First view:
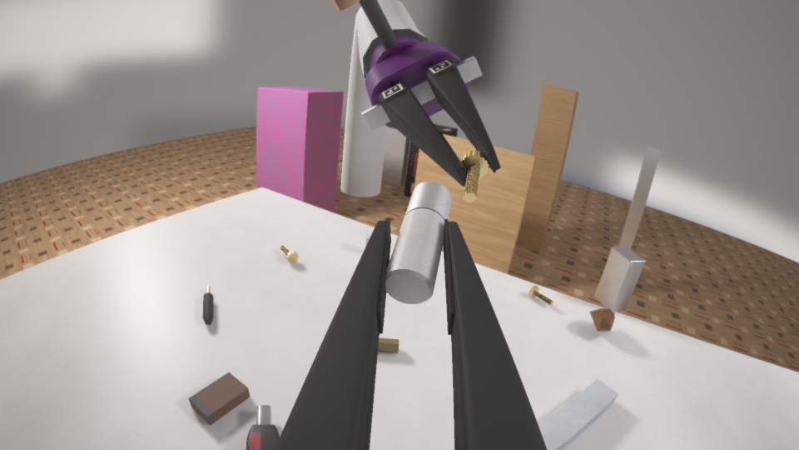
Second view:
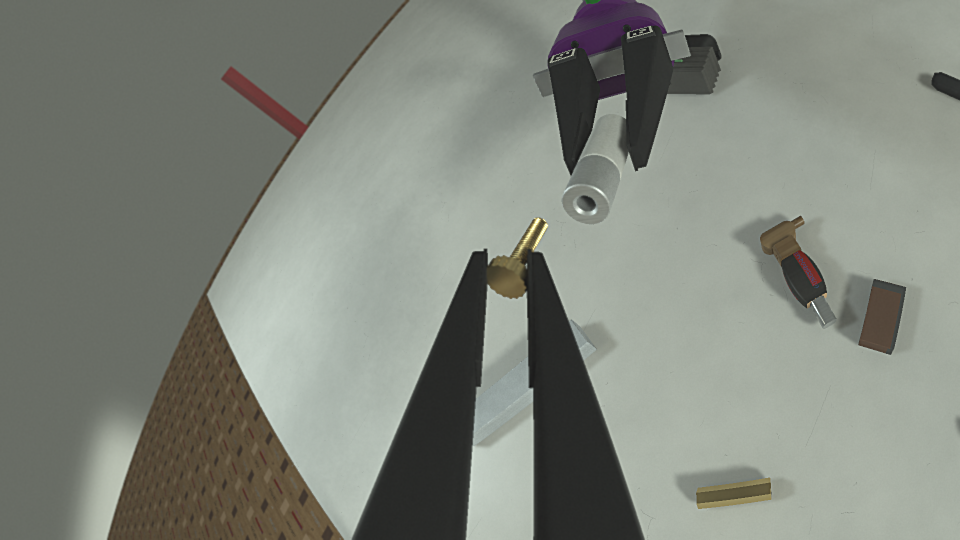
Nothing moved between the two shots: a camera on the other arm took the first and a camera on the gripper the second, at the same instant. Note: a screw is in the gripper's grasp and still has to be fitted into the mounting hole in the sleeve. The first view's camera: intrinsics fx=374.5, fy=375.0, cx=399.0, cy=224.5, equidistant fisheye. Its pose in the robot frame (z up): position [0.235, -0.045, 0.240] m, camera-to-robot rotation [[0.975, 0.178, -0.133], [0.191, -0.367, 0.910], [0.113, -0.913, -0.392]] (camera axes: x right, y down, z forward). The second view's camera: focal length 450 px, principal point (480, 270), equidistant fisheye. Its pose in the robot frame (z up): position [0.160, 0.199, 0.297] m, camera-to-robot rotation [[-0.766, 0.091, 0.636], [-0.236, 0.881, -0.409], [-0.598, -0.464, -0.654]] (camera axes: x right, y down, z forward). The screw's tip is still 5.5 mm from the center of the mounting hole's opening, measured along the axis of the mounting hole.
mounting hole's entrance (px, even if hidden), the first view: (431, 197)
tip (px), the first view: (469, 197)
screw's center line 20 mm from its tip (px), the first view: (473, 173)
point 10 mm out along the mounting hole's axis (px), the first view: (435, 185)
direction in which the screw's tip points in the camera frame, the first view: [-0.25, 0.66, -0.71]
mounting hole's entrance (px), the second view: (585, 205)
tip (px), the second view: (540, 223)
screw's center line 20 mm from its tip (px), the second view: (517, 261)
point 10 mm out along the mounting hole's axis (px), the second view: (578, 224)
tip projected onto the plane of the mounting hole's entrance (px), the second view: (545, 213)
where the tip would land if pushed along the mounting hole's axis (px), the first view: (468, 204)

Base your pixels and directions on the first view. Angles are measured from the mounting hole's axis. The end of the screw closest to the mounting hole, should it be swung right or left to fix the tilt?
It should be swung right.

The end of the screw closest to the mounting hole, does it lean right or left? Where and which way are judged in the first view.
It leans left.

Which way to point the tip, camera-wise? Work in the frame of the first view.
Toward the camera.

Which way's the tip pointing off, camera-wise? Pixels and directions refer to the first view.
Away from the camera.

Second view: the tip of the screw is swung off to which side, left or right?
right

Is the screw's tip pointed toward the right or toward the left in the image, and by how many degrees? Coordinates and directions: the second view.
Toward the right, 3°
